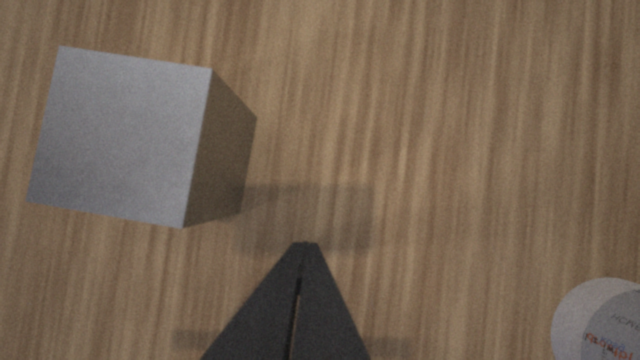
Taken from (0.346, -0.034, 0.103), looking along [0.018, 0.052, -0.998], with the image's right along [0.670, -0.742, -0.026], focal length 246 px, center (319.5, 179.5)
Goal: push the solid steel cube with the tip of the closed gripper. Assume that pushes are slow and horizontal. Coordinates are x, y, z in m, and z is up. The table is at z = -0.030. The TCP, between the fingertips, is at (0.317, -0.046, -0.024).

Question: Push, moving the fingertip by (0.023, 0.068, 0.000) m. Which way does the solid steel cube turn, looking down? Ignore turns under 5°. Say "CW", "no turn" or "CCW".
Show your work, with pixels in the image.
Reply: The push goes from (305, 248) to (239, 127).
In the image, it goes mostly up.
The center of mass is at (170, 148). Projected to the push's height, it's at (195, 155).
The push's line passes right of the center of mass.
Pushing up, right of the center of mass, turns it counterclockwise.
Answer: CCW
